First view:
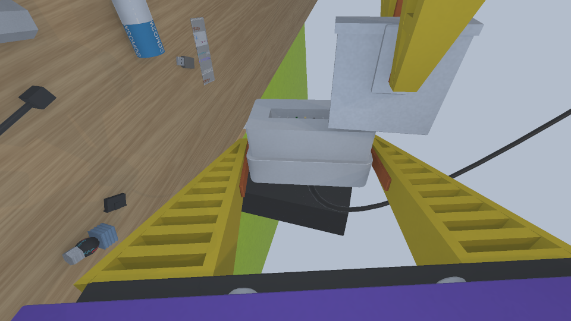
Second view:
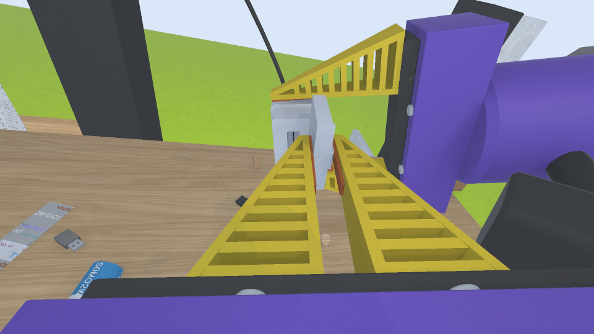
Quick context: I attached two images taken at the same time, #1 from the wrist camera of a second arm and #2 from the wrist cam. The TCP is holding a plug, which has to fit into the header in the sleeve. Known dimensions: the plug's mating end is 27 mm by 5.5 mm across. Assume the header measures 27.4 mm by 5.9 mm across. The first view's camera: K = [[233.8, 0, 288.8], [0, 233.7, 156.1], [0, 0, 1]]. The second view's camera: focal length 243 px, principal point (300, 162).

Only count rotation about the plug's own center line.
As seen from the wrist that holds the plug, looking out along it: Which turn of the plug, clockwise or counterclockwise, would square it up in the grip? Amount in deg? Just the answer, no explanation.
4° counterclockwise
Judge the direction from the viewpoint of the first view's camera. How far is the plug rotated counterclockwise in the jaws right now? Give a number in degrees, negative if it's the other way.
-4
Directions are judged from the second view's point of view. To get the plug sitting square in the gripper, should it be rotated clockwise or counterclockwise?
counterclockwise
